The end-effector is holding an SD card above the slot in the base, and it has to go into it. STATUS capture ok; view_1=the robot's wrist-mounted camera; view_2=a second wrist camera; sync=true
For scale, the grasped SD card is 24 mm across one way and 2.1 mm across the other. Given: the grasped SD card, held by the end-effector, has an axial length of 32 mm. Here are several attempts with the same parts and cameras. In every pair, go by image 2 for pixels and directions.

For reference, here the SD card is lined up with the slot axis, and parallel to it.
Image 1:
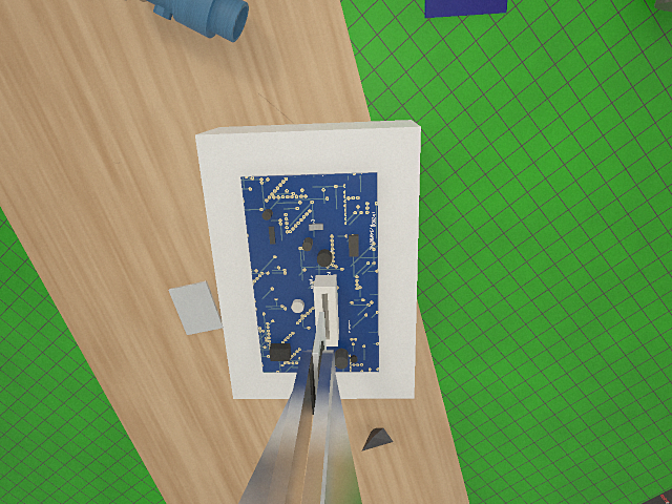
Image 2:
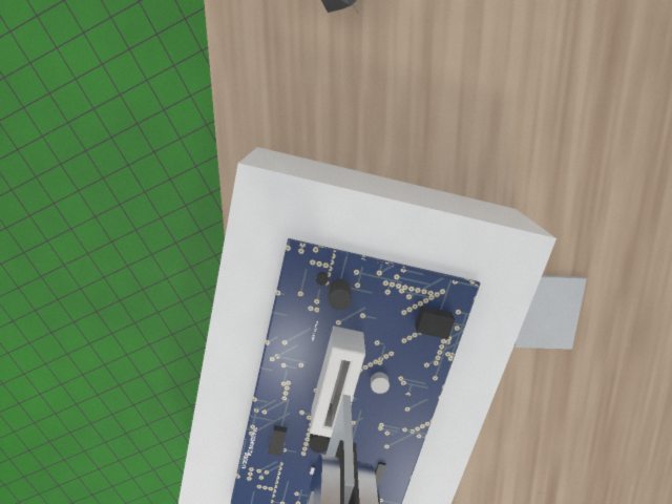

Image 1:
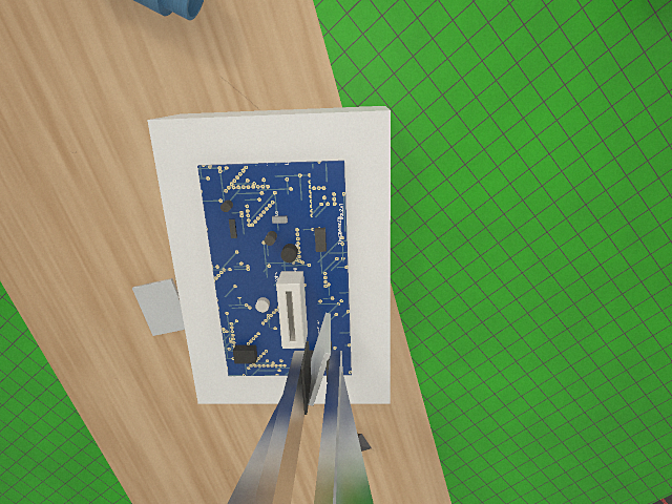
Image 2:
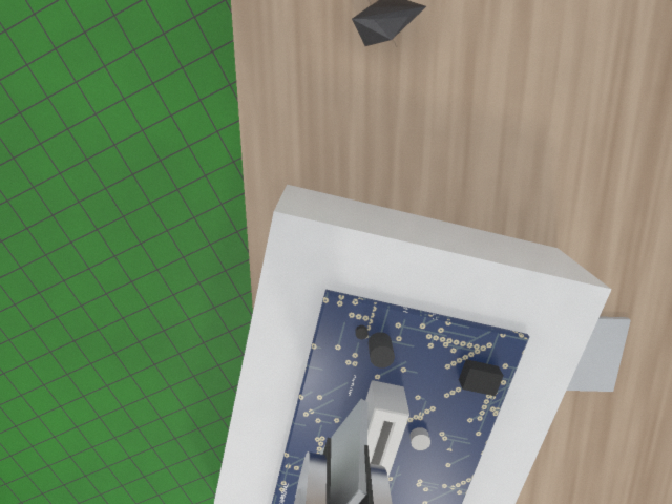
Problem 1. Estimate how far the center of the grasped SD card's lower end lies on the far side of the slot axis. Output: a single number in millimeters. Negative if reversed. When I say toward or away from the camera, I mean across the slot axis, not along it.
-11.9
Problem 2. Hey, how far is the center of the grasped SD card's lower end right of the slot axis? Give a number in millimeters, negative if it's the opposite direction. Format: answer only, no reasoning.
-9.9
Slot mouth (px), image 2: [377, 457]
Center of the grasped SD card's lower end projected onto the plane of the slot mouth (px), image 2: [340, 425]
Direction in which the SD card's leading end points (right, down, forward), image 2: [0.06, -0.32, 0.94]

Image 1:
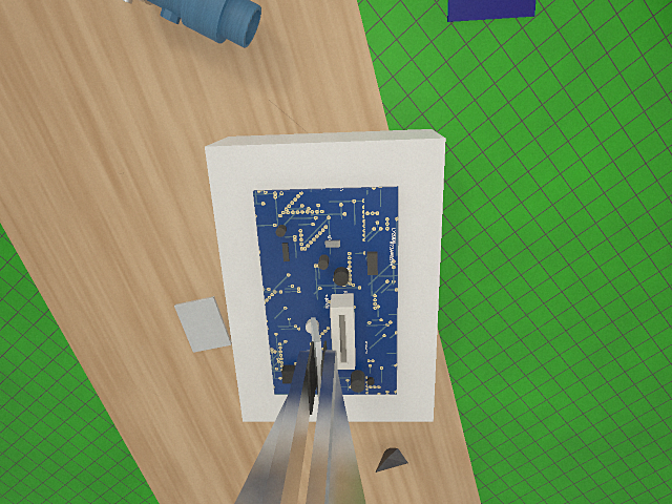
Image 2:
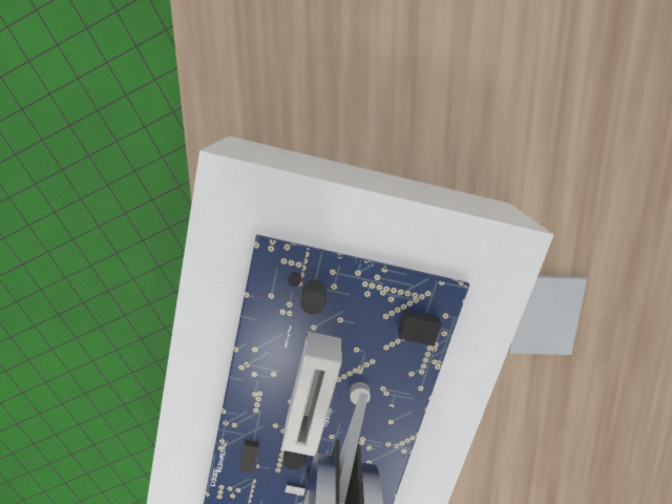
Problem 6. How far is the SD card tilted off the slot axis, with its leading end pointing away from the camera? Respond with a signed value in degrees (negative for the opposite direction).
-10
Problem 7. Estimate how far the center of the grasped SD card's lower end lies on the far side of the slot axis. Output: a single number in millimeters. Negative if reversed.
2.5
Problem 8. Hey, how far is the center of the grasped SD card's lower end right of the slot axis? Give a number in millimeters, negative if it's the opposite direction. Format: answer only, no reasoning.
12.2
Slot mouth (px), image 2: [310, 408]
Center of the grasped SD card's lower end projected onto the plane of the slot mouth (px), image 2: [354, 416]
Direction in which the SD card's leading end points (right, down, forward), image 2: [0.21, -0.46, 0.86]
